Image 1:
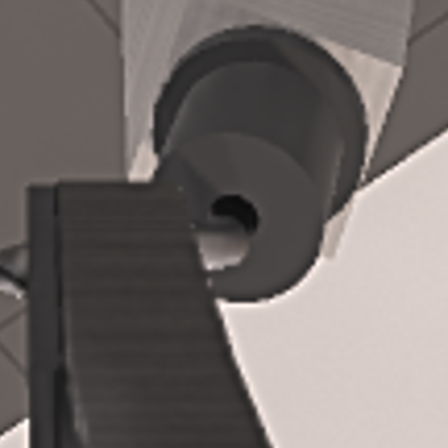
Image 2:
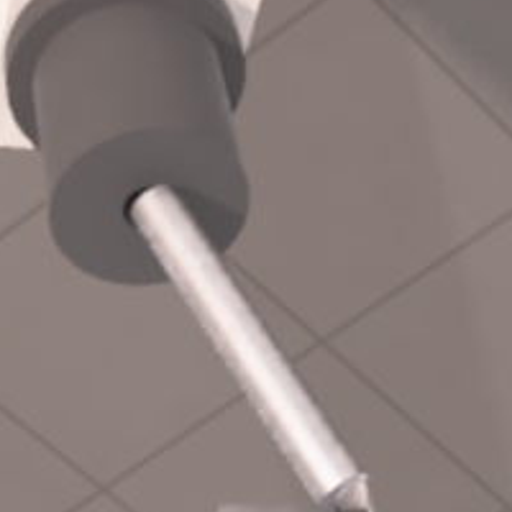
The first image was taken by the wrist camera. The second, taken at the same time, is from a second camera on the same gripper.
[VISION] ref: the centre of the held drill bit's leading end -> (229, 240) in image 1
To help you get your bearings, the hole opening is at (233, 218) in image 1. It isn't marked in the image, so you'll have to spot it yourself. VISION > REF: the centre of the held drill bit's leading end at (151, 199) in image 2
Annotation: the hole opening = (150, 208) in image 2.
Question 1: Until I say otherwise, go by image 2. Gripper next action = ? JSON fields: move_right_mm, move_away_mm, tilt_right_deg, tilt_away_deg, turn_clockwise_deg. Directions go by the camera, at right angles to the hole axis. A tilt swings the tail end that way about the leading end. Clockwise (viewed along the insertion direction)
{"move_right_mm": -0.2, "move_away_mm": 1.4, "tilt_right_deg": -20, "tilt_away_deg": -19, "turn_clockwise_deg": 0}
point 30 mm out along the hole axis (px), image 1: (170, 419)
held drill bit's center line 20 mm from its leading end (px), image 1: (96, 261)
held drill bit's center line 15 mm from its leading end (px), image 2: (260, 365)
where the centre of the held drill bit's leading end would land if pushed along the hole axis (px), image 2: (150, 192)
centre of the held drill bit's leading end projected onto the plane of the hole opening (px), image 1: (231, 235)
